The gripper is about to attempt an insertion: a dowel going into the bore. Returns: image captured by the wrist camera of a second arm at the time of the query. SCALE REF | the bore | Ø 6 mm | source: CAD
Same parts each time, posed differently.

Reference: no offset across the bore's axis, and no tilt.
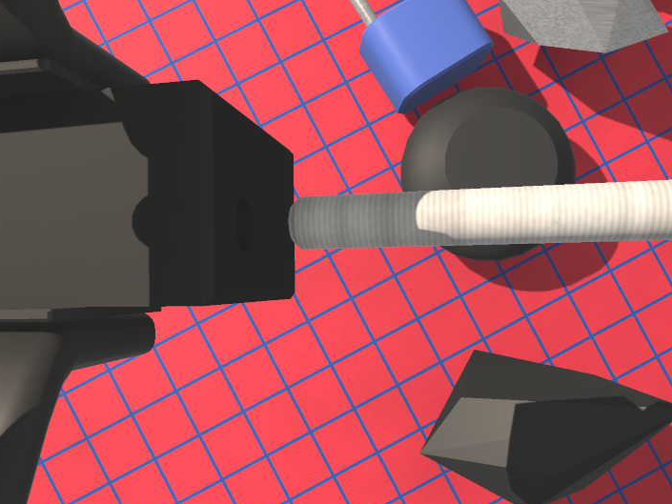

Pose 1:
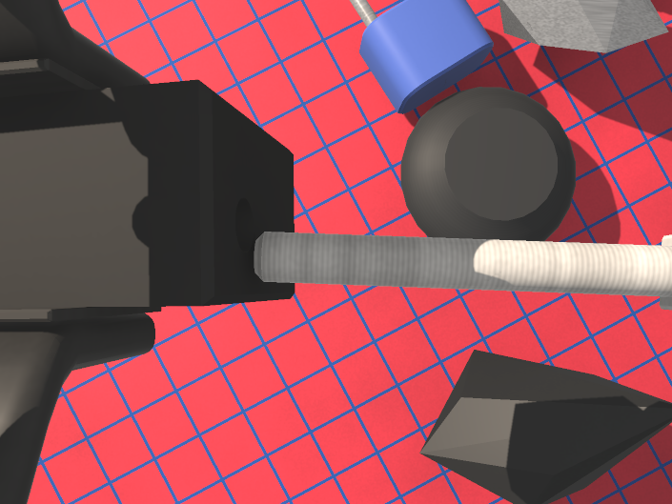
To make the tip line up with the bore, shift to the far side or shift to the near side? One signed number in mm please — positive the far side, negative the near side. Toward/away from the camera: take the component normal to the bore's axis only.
-1.8
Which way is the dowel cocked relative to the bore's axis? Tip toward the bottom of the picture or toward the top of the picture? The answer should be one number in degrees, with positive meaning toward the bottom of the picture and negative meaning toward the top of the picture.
-3.8
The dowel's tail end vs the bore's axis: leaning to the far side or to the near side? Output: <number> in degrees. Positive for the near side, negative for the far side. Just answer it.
-11.2
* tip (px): (256, 256)
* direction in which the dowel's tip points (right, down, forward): [-1.00, -0.04, 0.02]
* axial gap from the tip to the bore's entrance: 0.5 mm

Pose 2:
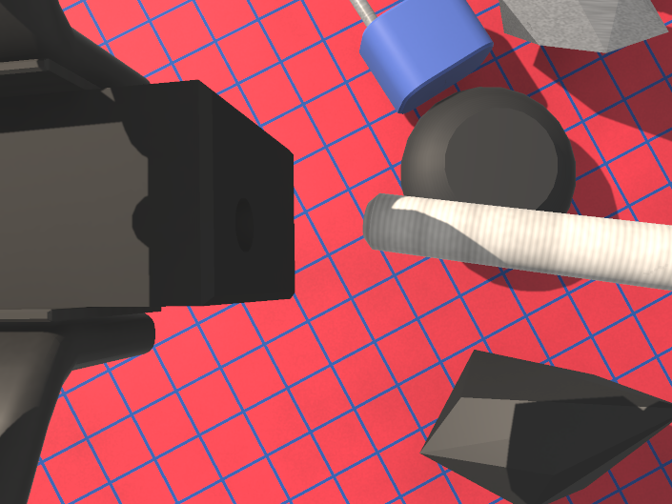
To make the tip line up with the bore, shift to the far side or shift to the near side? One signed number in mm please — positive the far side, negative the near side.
2.7
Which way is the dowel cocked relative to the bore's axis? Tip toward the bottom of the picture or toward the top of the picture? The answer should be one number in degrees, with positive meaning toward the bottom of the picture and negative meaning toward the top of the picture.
-8.9
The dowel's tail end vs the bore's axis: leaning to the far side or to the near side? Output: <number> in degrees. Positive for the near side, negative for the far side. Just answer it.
5.3
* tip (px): (367, 220)
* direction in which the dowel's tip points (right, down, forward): [-0.95, -0.15, 0.29]
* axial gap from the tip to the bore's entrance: 14.0 mm

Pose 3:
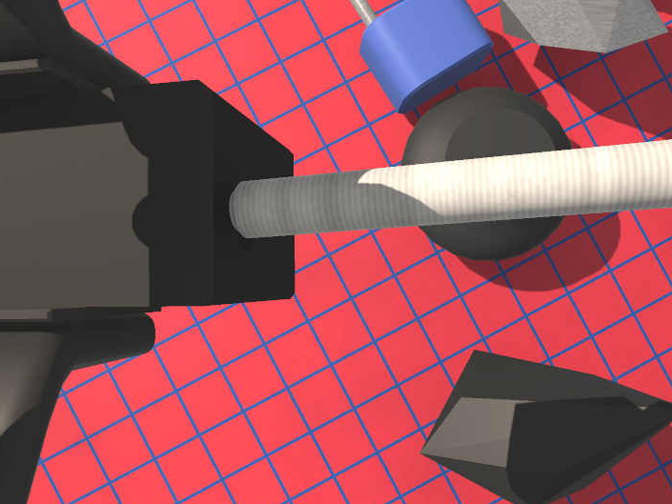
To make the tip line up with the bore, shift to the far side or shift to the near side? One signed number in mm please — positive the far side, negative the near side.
5.5
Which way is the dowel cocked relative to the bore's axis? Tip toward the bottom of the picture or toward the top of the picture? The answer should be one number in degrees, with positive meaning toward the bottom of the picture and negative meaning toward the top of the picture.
2.3
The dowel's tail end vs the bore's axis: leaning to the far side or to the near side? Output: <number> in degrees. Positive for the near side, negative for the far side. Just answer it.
2.1
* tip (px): (236, 210)
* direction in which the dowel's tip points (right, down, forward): [-0.96, 0.05, 0.26]
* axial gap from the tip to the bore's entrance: 1.2 mm
